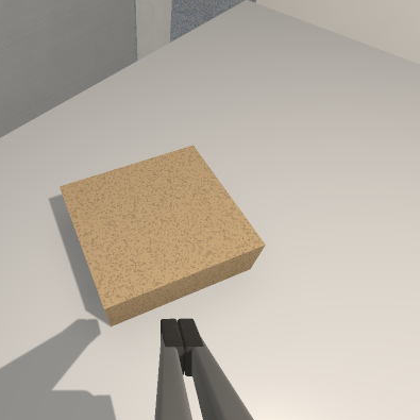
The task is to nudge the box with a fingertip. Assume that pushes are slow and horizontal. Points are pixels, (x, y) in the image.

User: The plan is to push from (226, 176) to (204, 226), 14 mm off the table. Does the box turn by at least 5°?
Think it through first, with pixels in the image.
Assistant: In the image, it goes mostly down.
The center of mass is at (155, 228).
The push's line passes right of the center of mass.
Pushing down, right of the center of mass, turns it clockwise.
Answer: Yes.
